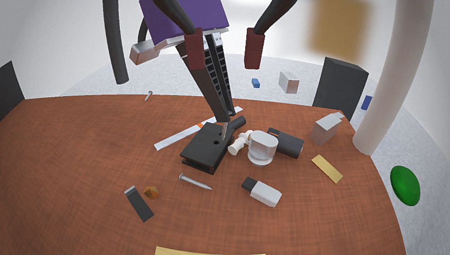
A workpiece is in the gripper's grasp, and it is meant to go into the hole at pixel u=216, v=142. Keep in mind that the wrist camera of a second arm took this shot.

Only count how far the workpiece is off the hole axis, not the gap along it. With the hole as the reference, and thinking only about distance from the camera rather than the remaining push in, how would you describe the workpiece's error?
Closer to the camera than the target
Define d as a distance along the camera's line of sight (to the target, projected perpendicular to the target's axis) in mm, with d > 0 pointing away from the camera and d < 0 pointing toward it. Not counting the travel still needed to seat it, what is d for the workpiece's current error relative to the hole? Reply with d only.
-5
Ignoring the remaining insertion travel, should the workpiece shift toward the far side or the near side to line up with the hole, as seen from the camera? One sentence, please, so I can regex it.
It should shift toward the far side.
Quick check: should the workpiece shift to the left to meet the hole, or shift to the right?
It should shift to the left.
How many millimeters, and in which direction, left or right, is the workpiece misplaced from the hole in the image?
9 mm, right
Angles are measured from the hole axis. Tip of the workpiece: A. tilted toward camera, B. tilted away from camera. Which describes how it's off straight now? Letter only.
A
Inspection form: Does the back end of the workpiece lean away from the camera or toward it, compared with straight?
The back end leans 14° away from the camera.
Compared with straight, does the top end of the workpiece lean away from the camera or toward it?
away
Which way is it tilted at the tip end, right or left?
left
